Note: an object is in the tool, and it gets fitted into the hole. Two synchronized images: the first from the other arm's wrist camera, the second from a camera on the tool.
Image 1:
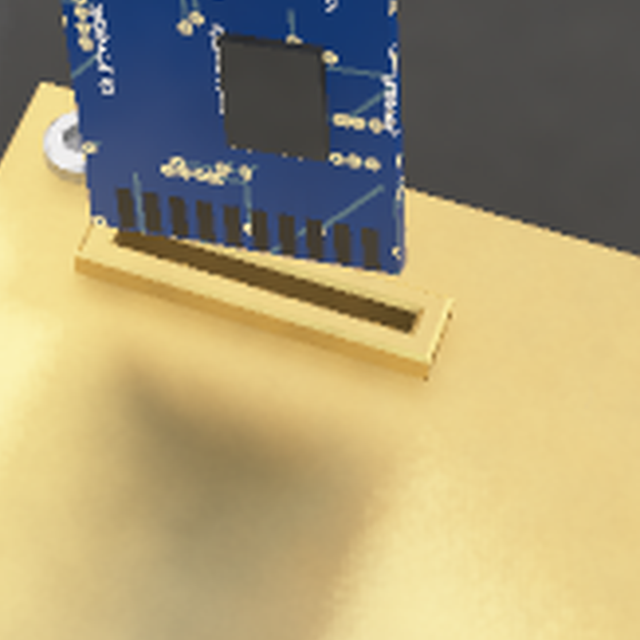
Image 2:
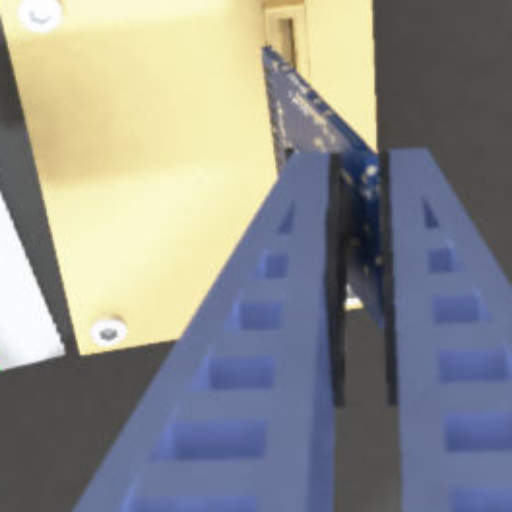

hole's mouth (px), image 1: (263, 274)
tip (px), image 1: (246, 244)
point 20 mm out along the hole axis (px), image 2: (313, 166)
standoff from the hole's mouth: 8.3 mm
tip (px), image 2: (274, 119)
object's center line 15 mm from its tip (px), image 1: (231, 70)
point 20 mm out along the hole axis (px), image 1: (277, 100)
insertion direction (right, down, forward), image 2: [-0.20, -0.51, 0.84]
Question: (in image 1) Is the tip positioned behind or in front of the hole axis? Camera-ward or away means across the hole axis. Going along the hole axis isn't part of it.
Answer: in front
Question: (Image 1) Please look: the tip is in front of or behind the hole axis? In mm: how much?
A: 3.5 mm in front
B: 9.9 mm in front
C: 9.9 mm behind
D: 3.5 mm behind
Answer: A
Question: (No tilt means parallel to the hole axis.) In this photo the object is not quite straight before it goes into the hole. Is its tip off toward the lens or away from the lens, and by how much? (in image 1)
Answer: Toward the lens, 14°
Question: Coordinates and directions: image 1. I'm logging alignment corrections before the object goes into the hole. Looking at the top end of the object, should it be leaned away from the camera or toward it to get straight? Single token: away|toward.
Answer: toward
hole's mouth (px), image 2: (291, 86)
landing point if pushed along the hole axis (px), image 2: (267, 88)
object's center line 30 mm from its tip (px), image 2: (350, 210)
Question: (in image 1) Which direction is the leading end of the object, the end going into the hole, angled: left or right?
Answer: right
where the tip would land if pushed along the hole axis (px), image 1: (242, 311)
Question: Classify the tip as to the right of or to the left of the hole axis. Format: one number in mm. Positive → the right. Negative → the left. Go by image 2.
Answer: -3.6
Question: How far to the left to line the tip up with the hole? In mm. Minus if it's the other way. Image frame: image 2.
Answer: -3.6
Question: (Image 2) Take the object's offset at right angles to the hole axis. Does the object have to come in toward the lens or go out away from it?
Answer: out
